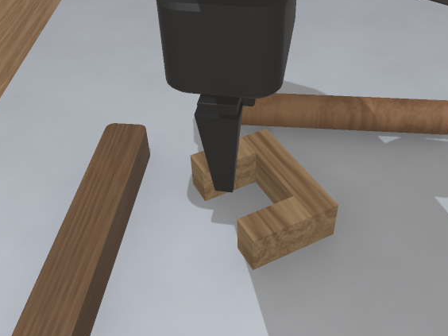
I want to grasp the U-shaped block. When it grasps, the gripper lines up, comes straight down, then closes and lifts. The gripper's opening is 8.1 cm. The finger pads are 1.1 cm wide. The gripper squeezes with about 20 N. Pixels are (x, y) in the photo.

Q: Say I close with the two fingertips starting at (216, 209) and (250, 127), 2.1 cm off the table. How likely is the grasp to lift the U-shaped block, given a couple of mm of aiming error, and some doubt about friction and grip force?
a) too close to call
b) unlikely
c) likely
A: b
